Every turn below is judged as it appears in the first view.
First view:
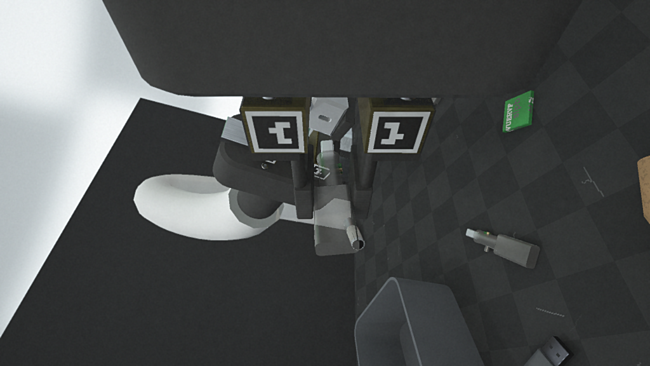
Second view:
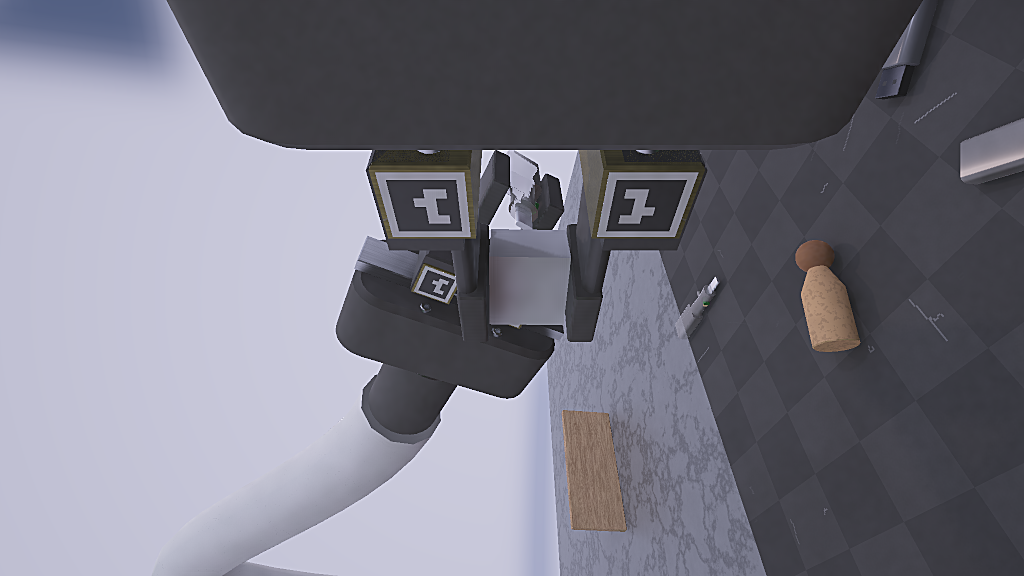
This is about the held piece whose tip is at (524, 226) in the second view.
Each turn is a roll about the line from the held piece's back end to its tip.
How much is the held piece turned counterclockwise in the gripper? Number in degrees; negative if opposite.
4
